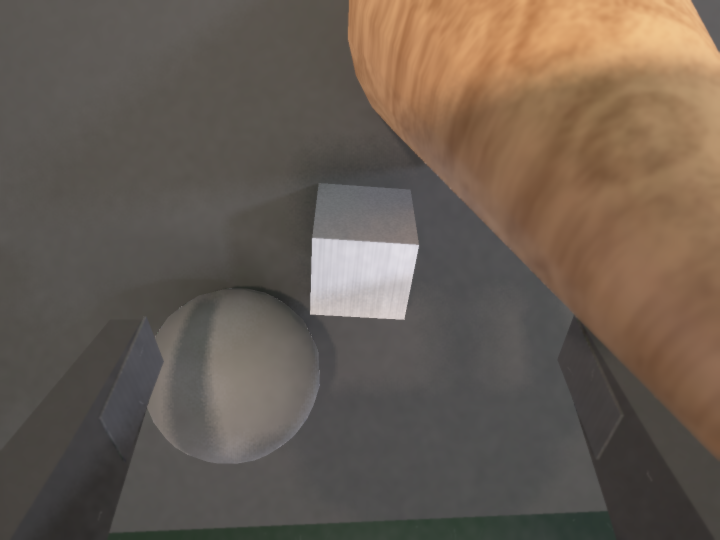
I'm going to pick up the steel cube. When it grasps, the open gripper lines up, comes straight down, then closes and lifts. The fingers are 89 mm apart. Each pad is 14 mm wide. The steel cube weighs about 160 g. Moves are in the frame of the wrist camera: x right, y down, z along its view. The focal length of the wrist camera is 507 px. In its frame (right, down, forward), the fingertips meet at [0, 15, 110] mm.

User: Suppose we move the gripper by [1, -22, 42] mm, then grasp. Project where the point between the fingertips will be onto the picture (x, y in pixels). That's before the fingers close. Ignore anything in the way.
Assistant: [364, 246]

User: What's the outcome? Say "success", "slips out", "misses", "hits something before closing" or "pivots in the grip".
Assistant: success

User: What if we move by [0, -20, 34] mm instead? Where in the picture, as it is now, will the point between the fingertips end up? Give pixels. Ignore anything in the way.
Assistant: [360, 253]

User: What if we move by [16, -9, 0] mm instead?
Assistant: [435, 295]
